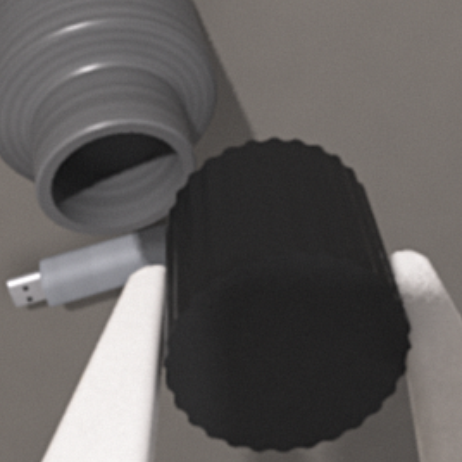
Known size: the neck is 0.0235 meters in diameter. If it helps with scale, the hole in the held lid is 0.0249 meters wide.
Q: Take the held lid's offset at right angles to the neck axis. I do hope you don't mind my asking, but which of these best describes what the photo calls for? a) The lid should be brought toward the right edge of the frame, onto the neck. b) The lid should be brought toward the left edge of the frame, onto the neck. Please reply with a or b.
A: b
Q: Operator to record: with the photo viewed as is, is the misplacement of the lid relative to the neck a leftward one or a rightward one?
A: Rightward
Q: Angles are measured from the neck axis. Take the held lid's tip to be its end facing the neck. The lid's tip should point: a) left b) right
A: a
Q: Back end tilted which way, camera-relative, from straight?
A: Toward the camera.
